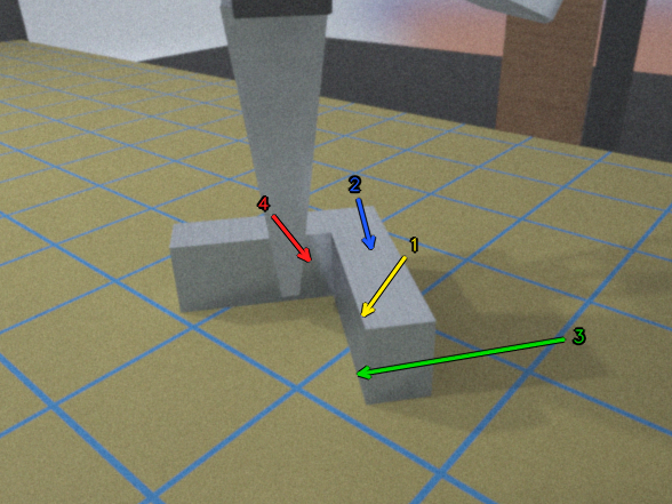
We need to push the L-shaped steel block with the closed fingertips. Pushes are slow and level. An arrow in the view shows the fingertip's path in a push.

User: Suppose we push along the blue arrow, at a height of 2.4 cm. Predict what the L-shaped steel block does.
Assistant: It slides, and turns clockwise by about 25° (seen from above).
